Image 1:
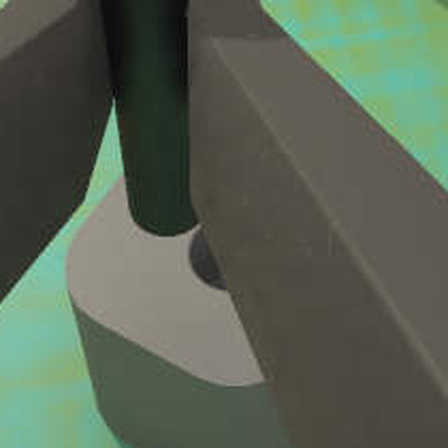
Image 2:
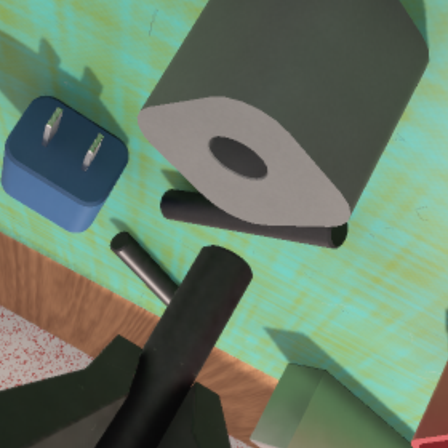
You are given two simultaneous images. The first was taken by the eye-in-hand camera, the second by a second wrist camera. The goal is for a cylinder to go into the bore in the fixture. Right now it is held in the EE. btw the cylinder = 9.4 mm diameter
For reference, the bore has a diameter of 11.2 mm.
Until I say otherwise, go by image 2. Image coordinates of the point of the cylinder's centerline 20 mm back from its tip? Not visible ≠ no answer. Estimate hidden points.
(167, 366)

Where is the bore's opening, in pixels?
(237, 158)

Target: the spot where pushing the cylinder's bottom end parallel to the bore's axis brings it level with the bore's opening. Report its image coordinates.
(278, 169)

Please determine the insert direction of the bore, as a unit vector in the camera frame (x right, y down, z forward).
[0.46, -0.85, 0.26]

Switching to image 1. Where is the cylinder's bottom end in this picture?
(169, 204)

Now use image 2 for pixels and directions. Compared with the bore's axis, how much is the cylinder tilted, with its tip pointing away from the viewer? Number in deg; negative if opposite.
0

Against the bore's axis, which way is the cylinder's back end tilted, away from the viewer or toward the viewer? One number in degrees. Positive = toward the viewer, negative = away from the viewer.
0

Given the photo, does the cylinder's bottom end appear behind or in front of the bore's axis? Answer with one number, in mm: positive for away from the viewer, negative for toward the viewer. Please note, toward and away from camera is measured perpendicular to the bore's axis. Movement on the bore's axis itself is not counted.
-4.3

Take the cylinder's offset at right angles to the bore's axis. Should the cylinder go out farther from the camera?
Yes

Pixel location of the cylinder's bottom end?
(229, 259)

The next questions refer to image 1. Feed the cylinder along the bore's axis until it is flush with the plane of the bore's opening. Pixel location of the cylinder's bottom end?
(180, 286)

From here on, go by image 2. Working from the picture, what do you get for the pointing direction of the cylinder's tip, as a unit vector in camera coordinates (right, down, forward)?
[0.48, -0.84, 0.27]

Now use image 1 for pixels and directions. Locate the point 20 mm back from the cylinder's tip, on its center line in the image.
(158, 96)

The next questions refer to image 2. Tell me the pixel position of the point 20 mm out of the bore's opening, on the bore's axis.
(181, 256)

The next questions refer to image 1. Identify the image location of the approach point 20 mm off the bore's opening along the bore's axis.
(226, 158)

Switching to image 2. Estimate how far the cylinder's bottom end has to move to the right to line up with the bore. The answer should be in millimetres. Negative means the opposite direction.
-7.0

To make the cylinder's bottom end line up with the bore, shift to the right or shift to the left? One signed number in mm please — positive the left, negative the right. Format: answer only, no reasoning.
7.0

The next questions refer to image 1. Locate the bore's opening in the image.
(232, 250)
